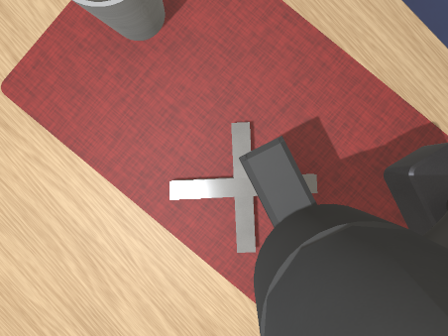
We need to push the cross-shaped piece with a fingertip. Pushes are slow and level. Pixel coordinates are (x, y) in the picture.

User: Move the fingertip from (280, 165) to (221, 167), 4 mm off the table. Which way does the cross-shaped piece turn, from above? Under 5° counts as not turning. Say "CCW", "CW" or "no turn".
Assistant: CCW
